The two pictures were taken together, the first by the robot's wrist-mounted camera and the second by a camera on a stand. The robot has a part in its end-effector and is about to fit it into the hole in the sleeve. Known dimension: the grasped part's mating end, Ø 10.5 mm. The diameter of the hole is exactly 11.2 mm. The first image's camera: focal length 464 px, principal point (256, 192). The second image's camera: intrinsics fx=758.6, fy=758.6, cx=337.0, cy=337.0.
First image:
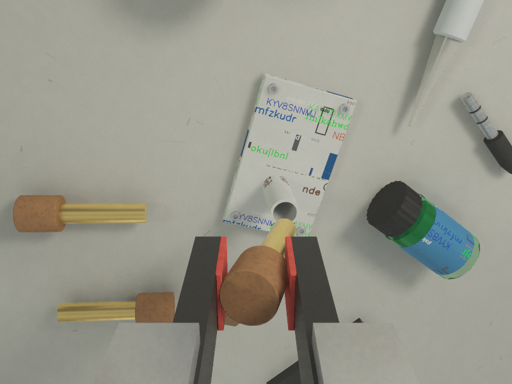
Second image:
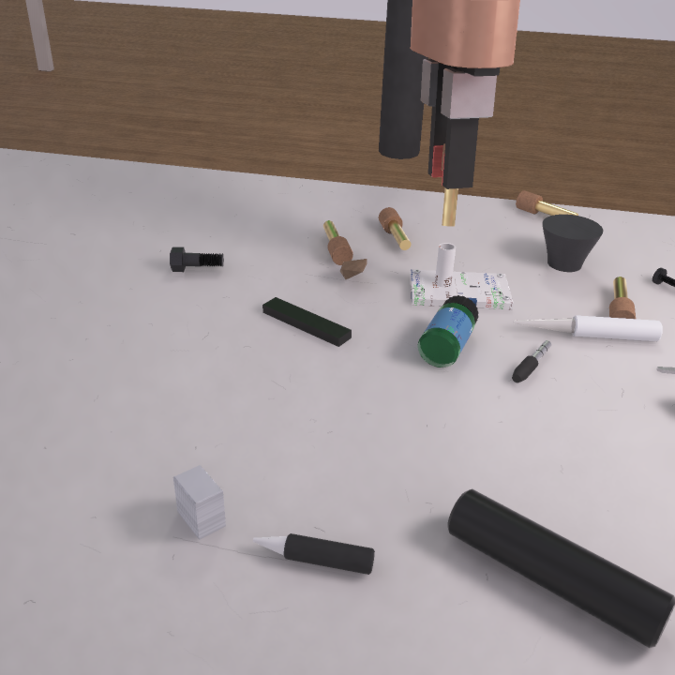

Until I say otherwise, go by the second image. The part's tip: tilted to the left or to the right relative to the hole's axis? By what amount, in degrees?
1° right
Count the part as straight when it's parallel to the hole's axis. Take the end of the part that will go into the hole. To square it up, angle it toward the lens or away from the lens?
Away from the lens
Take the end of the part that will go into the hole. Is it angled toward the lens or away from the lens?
Toward the lens
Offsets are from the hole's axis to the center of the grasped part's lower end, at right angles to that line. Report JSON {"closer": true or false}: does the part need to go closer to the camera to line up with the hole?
{"closer": true}
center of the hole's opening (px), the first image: (285, 213)
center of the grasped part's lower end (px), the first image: (284, 229)
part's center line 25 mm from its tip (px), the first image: (273, 251)
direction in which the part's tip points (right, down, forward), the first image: [0.23, -0.25, 0.94]
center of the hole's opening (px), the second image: (447, 246)
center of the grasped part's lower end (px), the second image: (448, 225)
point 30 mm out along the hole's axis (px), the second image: (451, 212)
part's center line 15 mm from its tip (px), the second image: (449, 206)
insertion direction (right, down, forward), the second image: [-0.03, 0.83, 0.55]
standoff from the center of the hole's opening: 17.3 mm
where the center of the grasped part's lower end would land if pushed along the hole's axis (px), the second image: (445, 245)
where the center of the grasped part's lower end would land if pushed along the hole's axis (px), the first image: (279, 213)
